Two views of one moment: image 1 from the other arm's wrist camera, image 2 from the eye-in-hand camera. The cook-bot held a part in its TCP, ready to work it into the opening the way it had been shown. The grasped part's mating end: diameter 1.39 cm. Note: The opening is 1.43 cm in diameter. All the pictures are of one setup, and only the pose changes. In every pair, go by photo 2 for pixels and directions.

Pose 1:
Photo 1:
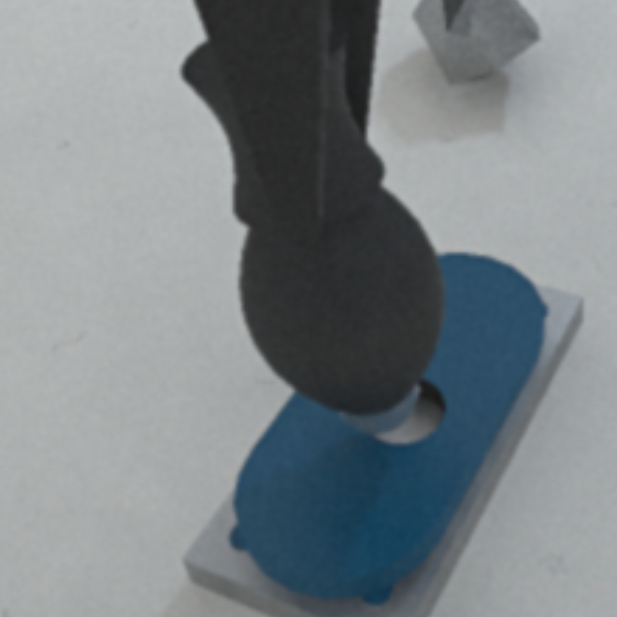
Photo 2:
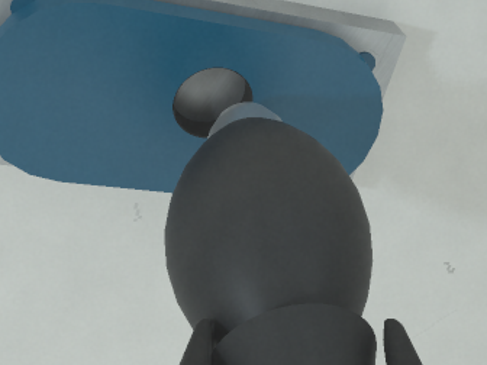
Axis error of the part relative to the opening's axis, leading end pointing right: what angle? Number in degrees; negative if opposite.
+6.6
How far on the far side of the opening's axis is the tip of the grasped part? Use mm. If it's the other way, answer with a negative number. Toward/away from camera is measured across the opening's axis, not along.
+3
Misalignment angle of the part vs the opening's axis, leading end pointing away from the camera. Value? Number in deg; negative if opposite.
-6.6
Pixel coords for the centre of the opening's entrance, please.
(213, 103)
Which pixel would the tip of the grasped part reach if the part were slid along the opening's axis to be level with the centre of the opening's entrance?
(238, 110)

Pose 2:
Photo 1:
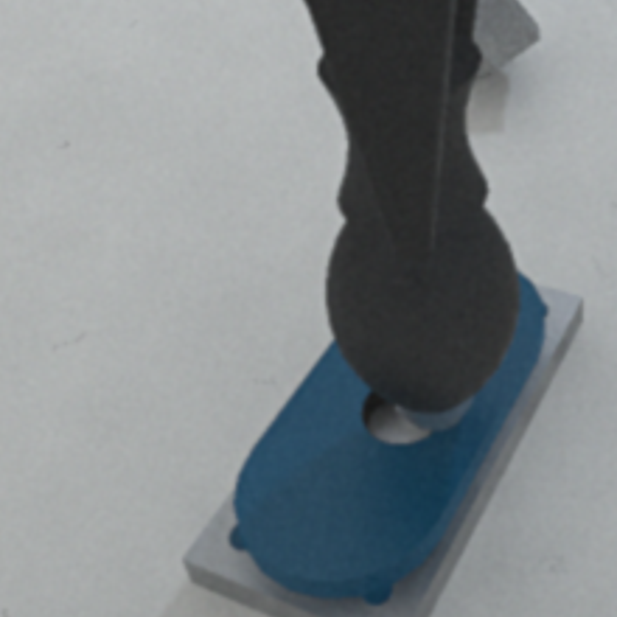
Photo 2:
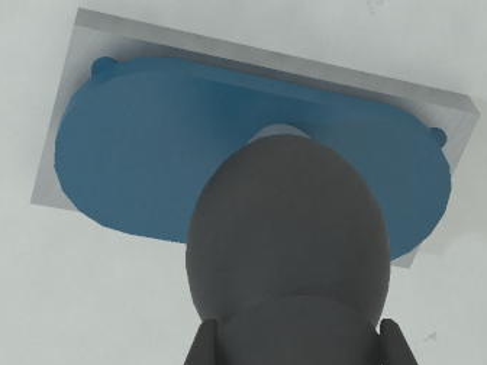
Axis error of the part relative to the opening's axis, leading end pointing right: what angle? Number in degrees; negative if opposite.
+3.9
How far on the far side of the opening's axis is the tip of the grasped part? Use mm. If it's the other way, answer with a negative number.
-6
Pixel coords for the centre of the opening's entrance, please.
(280, 171)
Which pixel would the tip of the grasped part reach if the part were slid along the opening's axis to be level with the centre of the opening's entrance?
(279, 146)

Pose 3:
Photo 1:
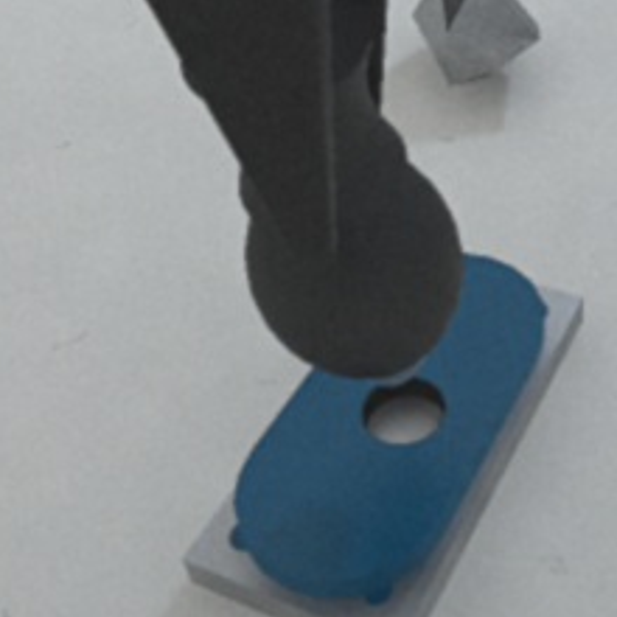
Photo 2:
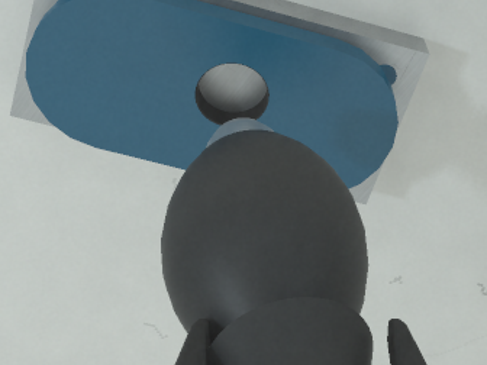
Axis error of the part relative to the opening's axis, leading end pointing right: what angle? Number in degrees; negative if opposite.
-10.3
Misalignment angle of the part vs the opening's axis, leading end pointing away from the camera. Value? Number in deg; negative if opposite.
-2.5
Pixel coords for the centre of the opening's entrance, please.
(232, 95)
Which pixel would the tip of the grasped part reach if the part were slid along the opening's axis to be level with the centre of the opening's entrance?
(243, 96)

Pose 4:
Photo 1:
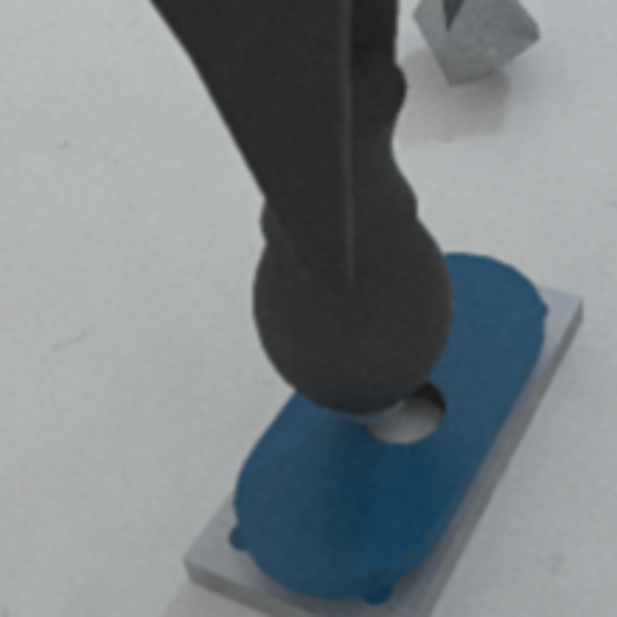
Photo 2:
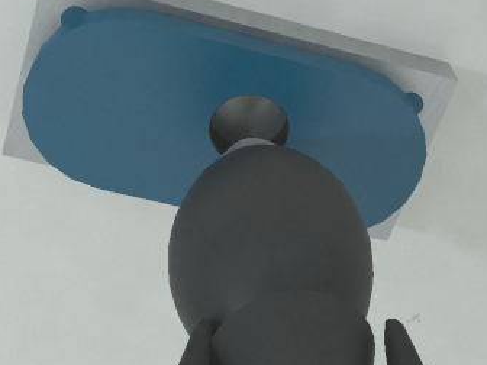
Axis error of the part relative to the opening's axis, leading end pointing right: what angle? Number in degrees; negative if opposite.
-4.9
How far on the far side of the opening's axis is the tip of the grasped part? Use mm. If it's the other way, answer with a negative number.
+6
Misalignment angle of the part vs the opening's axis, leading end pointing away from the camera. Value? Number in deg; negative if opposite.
+2.1
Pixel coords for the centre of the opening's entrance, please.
(249, 129)
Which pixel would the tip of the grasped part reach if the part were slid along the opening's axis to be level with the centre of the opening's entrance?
(250, 155)
